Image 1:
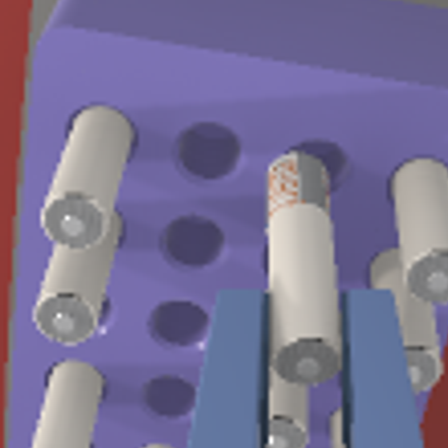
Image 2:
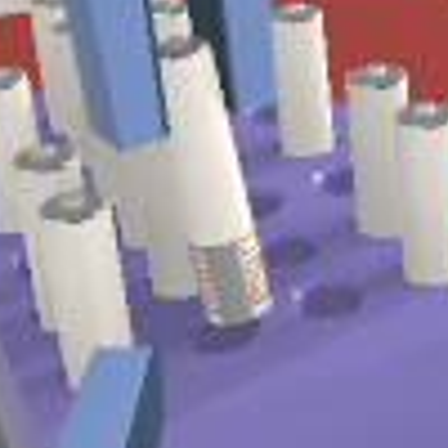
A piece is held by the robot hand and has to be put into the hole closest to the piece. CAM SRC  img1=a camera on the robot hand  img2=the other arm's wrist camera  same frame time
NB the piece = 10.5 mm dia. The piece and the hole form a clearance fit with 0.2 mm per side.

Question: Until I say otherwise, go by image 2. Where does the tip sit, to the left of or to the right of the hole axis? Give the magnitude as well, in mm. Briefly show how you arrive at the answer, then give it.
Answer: Tip at [239, 310], hole at [219, 330]
Gap along the axis ≈ 2.5 mm
Pushed straight in, it lands at [241, 324]
Its miss has a component of 22.4 px right
Scale that way ≈ 6.36 px/mm
Offset = 22.4 / 6.36 = 3.5 mm
=> 3.5 mm right

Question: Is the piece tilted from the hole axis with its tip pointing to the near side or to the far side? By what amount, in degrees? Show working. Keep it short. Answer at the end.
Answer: Tip at [239, 310]
30 mm back along its center line: [196, 135]
If it were straight, that would be at [217, 139]
The difference has a component of 9.6 px to the far side
At about 2.71 px/mm, that's 9.6 / 2.71 = 3.5 mm
Its rear end leans asin(3.5 / 30) = 7° that way, so its tip points to the near side
=> 7° to the near side

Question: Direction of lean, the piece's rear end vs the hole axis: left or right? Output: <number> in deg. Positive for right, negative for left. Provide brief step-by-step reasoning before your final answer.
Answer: Tip at [239, 310]
30 mm back along its center line: [196, 135]
If it were straight, that would be at [217, 139]
The difference has a component of 20.2 px left
At about 6.67 px/mm, that's 20.2 / 6.67 = 3.0 mm
Its rear end leans asin(3.0 / 30) = 6° that way, so its tip points right
=> -6

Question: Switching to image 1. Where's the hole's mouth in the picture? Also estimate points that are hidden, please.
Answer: [316, 172]

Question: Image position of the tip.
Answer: [296, 175]

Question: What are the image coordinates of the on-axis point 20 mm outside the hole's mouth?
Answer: [317, 234]

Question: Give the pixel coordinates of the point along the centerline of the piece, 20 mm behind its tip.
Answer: [301, 253]

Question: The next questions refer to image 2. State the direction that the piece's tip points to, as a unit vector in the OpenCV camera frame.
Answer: [0.19, 0.94, 0.29]

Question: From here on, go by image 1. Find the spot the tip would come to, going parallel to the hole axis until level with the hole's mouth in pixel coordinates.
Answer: [296, 168]
